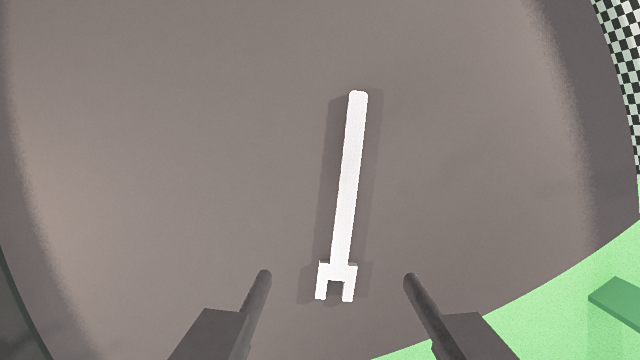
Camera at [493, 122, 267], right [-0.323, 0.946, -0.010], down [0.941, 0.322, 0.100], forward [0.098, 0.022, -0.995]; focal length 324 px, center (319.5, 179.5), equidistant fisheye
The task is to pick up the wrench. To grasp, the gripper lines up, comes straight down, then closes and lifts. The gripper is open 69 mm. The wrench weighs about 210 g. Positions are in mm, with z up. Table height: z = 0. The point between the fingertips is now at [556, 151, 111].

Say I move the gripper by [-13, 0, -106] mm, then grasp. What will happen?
It's held firmly, and lifts cleanly.
